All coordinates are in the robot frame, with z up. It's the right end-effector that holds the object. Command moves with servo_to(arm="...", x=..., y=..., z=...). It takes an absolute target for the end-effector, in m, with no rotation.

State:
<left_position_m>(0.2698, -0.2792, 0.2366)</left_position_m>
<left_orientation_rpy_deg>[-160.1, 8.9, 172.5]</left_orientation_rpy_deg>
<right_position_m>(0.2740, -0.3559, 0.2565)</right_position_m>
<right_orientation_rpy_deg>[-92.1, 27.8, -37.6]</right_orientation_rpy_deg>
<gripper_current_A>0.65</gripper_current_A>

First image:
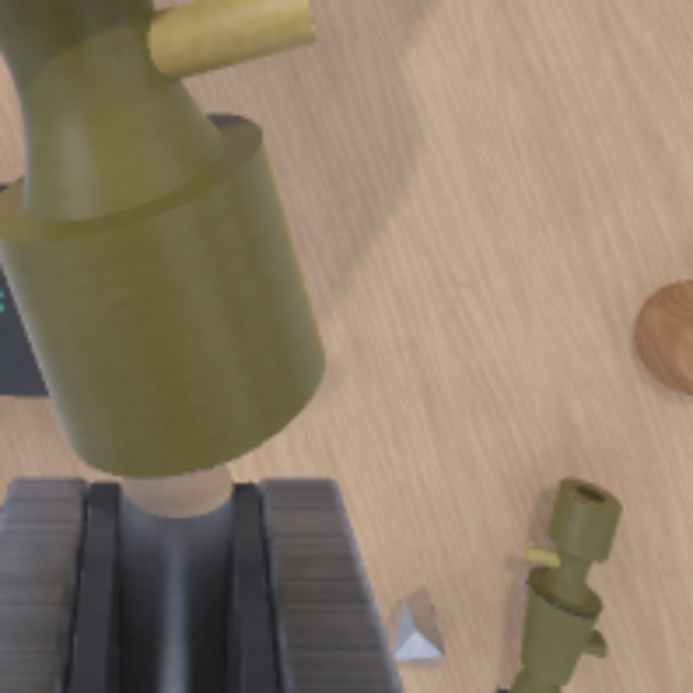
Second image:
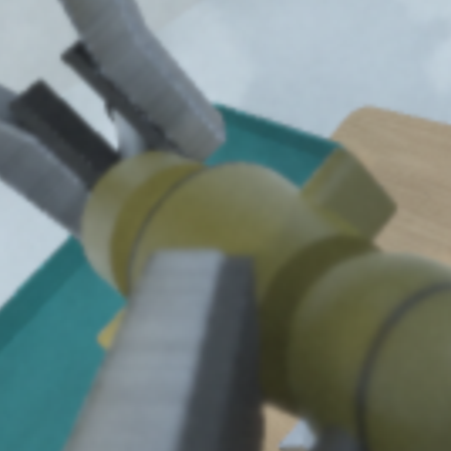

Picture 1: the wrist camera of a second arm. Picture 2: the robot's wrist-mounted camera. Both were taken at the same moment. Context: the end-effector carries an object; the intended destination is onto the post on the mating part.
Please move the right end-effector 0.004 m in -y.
servo_to(arm="right", x=0.2740, y=-0.3599, z=0.2565)
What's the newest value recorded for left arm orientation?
[-160.1, 8.9, 172.5]
